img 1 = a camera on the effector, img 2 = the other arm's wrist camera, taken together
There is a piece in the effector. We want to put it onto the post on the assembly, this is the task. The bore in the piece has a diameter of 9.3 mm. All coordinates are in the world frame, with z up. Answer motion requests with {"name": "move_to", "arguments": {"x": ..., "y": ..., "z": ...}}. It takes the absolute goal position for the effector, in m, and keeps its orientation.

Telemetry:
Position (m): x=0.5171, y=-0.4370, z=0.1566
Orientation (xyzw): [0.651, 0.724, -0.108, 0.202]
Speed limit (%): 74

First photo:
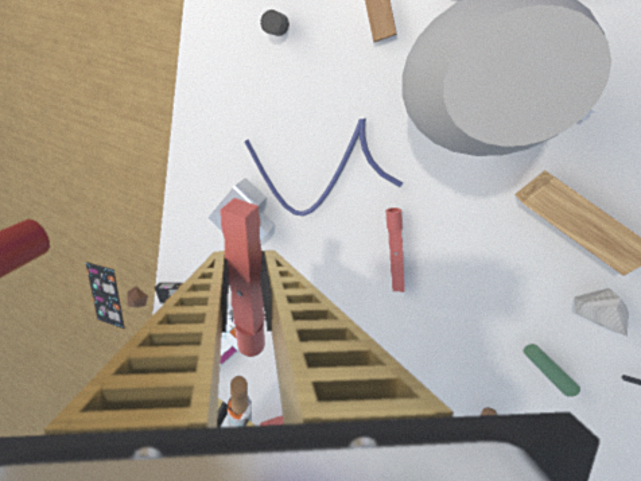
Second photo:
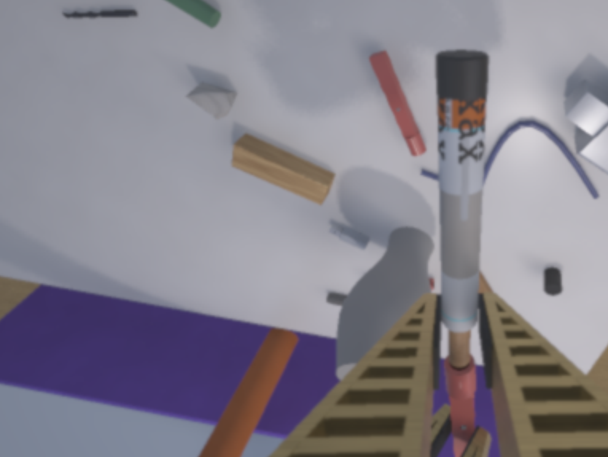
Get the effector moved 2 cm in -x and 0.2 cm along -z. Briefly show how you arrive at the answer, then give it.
Now at x=0.5171, y=-0.4370, z=0.1566
Move by x=-0.0200, y=0.0000, z=-0.0020
x: 0.5171 - 0.0200 = 0.4971
y: -0.4370 + 0.0000 = -0.4370
z: 0.1566 - 0.0020 = 0.1546
Answer: {"name": "move_to", "arguments": {"x": 0.4971, "y": -0.4370, "z": 0.1546}}
